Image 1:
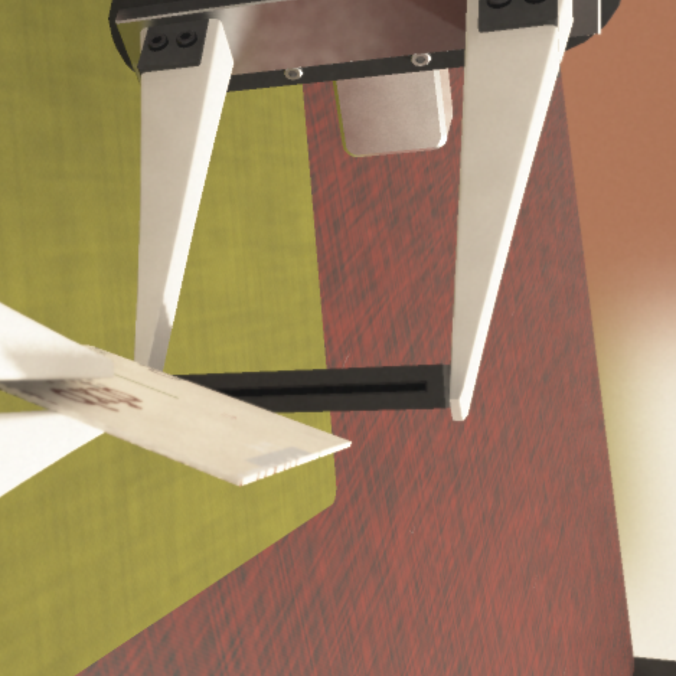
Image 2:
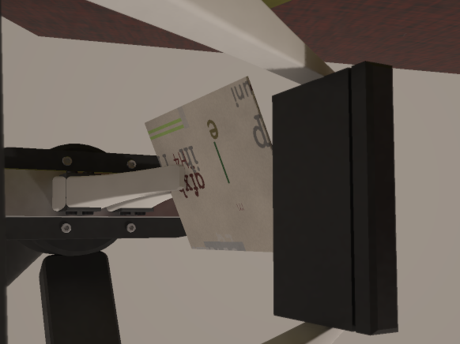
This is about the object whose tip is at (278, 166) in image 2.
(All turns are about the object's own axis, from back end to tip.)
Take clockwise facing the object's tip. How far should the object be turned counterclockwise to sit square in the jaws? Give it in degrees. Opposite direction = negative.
-22
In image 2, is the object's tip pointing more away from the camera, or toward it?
Toward
